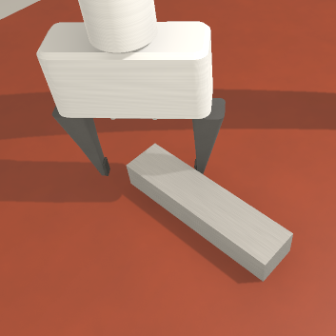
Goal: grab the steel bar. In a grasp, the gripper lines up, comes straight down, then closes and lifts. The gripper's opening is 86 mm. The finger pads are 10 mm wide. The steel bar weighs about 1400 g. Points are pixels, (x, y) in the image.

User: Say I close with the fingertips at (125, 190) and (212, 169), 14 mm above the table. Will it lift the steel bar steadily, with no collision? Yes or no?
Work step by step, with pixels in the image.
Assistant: Way in: clear.
The fingers overlap it by 14 mm from their tips.
Width at the pads: 50 mm
Once gripped, the pads press on it about 30° from head-on.
Weight: about 1400 g
Center of mass: (204, 206), 47 mm horizontally from the middle of where it's gripped
That's more twist than the pads can resist.
Answer: No
